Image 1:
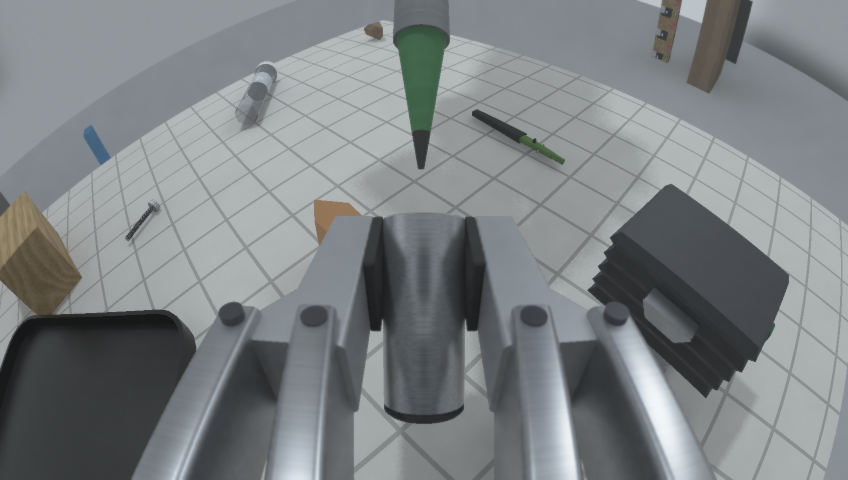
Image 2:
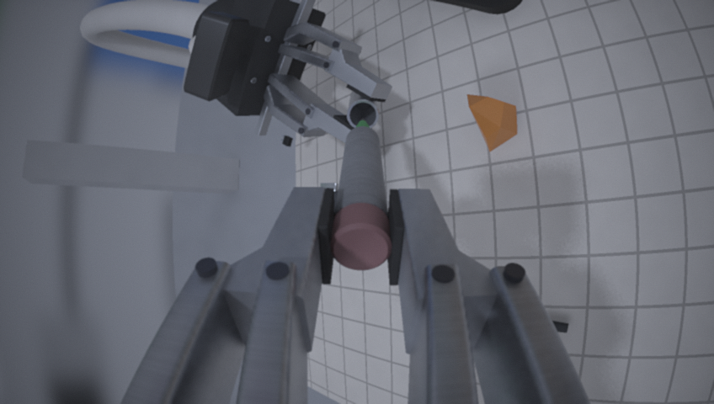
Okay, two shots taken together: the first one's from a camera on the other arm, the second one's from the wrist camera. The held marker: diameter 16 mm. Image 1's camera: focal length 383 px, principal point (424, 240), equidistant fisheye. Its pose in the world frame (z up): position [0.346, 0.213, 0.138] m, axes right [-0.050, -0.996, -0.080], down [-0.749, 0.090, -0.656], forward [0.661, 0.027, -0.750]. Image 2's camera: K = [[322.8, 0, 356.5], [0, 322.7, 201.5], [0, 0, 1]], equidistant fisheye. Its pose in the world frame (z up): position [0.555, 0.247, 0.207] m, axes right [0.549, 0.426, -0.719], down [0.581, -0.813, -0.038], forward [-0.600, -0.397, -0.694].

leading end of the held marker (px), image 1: (421, 168)
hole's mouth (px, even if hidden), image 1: (424, 218)
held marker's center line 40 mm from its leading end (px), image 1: (421, 34)
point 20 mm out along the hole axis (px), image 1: (424, 140)
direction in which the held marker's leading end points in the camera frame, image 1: [0.00, 1.00, -0.09]
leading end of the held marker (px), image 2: (362, 119)
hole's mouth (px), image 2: (363, 115)
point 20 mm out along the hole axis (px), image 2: (362, 124)
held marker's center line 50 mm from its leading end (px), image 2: (362, 152)
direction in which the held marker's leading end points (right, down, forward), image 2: [0.02, -0.52, 0.86]
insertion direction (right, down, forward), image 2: [0.02, -0.52, 0.86]
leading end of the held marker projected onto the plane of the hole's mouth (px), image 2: (362, 114)
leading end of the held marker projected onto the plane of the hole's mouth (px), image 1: (421, 218)
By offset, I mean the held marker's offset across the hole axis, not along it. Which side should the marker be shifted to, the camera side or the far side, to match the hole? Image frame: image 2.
The far side, 0.8 mm.
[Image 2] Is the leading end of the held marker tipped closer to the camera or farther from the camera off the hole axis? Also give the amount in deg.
0°
